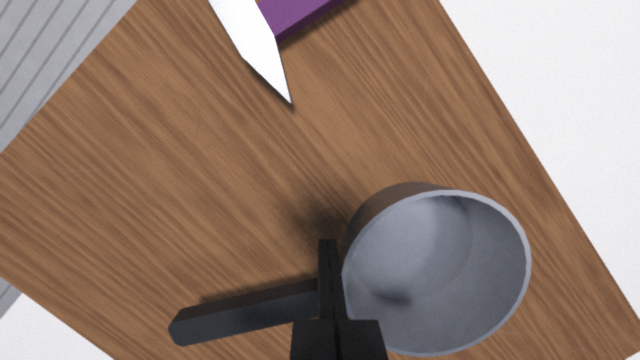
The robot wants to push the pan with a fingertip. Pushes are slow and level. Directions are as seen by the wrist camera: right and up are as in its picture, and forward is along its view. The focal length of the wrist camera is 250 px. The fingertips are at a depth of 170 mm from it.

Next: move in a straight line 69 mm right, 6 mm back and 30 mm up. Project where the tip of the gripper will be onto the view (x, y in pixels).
[432, 209]

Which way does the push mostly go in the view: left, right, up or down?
right

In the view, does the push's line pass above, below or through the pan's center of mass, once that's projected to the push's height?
Above it

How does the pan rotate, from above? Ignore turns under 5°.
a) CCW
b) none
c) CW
c
